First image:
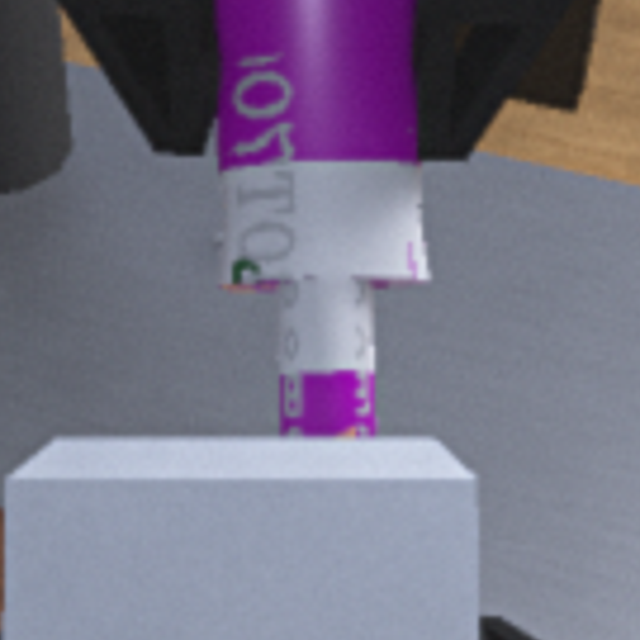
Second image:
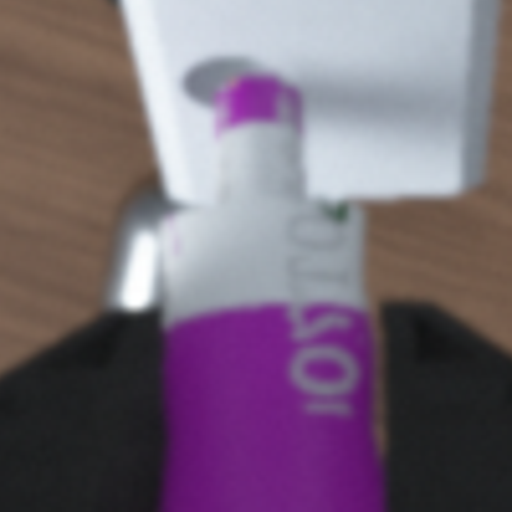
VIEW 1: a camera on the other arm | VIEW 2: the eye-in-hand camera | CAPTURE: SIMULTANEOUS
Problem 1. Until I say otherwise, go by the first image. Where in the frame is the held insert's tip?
[328, 439]
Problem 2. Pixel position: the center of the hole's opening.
[355, 442]
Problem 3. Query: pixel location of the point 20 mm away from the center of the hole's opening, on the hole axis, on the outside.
[355, 166]
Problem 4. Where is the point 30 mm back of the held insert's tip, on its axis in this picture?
[315, 35]
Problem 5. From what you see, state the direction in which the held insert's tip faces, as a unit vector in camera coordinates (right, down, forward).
[0.03, 1.00, -0.07]
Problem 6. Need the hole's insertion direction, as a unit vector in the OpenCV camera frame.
[0.00, 1.00, -0.07]
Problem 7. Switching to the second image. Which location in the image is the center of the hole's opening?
[231, 84]
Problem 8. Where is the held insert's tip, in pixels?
[257, 96]
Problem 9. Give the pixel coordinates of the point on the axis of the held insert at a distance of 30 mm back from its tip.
[273, 465]
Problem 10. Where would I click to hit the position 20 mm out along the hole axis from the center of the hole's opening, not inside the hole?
[229, 317]
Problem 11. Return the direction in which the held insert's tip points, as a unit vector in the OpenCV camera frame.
[-0.08, -0.79, 0.60]
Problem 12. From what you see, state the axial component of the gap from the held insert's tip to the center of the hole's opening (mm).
0.3 mm
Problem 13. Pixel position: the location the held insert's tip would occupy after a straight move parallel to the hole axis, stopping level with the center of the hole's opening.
[257, 94]
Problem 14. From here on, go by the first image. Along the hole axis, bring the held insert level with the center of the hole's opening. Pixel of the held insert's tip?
[328, 442]
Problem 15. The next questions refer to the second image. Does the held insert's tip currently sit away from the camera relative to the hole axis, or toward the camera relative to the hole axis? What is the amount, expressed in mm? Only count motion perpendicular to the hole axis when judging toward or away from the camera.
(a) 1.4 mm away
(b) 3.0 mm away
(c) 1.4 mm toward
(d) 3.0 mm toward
a
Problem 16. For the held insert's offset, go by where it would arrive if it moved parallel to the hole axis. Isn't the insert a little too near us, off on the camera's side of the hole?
No
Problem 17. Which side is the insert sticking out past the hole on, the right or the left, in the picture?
right
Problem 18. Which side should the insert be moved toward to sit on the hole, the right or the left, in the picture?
left
